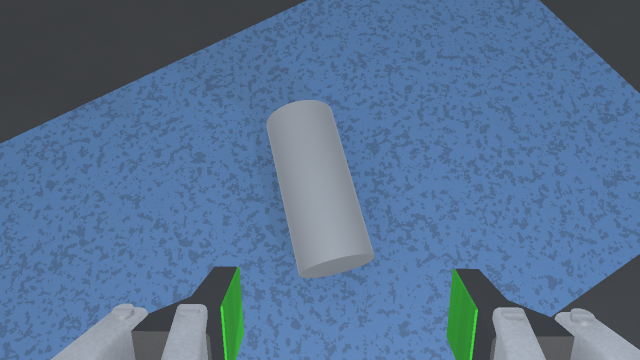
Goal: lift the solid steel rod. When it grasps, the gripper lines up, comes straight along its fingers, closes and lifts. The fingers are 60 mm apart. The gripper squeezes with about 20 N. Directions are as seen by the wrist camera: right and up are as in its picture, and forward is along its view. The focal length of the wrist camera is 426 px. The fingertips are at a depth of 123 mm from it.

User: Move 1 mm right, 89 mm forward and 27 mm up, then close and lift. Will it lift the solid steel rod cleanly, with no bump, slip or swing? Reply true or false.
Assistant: false

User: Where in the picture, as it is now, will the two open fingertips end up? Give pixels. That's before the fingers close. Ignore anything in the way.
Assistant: (277, 196) and (397, 196)
